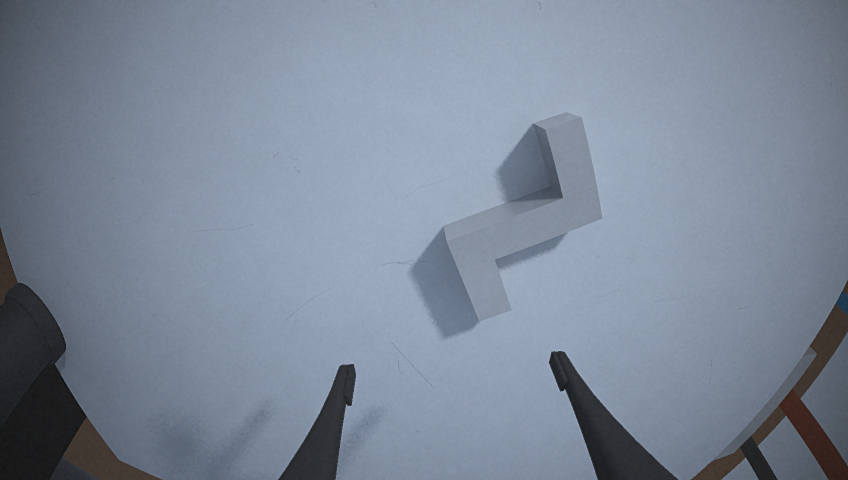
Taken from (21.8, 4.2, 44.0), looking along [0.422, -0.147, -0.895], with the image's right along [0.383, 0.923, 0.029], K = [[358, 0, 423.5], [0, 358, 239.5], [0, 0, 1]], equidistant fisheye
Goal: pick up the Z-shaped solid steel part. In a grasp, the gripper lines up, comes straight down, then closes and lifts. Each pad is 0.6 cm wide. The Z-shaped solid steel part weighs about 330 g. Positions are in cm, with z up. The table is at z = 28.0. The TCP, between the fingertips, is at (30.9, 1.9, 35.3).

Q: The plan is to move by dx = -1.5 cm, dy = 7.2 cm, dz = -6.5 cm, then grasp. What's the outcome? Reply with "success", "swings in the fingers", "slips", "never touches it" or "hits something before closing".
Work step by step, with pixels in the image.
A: Open fingertips: (498, 193) and (628, 191)
Their height above the table: 0.8 cm
Way in: clear.
The fingers overlap it by 0.9 cm from their tips.
Width at the pads: 2.0 cm
Once gripped, the pads press on it about 20° from head-on.
Weight: about 330 g
Center of mass: (523, 221), 2.5 cm horizontally from the middle of where it's gripped
The pads can hold that.
Answer: success
